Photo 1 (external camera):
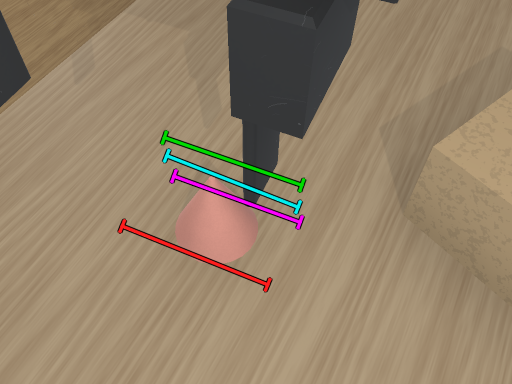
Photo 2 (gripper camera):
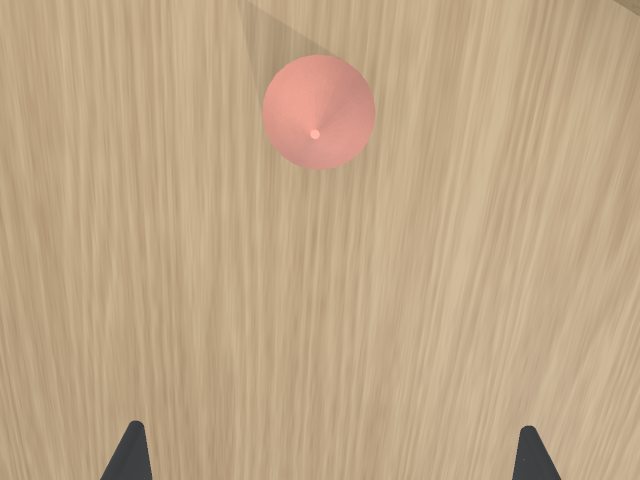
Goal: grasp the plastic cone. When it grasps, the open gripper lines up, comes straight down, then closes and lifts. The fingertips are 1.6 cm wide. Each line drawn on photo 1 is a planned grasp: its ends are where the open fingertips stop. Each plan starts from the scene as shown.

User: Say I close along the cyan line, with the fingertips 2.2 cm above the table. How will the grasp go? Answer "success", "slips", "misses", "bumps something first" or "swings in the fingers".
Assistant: slips

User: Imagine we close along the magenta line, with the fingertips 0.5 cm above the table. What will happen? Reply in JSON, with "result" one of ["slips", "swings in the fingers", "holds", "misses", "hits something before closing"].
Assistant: {"result": "slips"}
